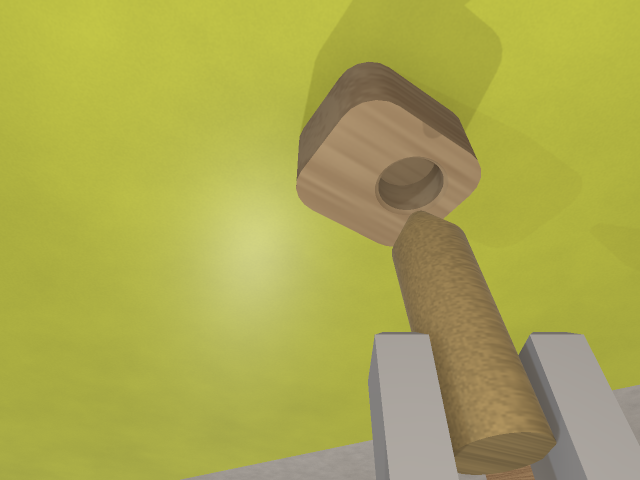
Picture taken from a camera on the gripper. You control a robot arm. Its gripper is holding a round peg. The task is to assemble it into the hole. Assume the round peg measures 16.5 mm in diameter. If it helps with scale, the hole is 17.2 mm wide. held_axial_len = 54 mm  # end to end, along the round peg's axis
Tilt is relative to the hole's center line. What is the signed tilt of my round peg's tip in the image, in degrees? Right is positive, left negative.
-4°

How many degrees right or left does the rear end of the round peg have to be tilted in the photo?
4° left.

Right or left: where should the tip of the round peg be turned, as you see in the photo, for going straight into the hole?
right

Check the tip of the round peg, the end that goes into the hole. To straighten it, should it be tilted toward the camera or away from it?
Away from it

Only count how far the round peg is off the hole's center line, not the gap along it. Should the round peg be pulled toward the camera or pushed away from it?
pushed
